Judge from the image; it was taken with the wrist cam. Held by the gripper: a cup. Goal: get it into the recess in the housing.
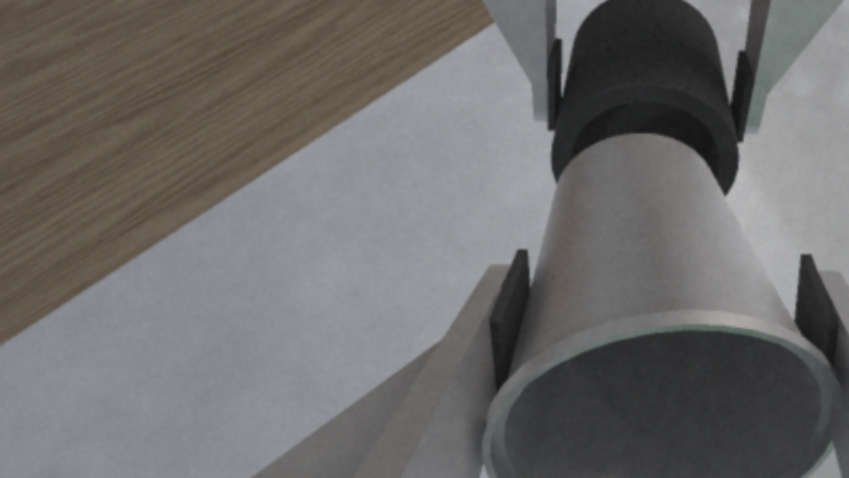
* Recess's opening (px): x=645, y=165
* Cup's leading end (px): x=635, y=200
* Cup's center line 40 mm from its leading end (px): x=659, y=380

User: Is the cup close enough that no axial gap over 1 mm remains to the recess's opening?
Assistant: No
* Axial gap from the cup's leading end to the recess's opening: 2.00 cm
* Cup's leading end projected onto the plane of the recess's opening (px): x=636, y=140

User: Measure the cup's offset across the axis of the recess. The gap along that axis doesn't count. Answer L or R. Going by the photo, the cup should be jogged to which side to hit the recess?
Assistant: R

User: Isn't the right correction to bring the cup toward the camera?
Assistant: No

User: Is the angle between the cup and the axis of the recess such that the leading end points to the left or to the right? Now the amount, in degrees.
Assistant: Left, 6 degrees

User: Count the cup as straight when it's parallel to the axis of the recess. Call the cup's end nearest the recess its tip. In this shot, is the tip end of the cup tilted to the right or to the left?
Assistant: It's tilted to the left.

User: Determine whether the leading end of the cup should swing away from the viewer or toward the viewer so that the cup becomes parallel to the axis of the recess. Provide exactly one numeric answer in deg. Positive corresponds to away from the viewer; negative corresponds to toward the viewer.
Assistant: -1
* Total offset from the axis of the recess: 0.70 cm
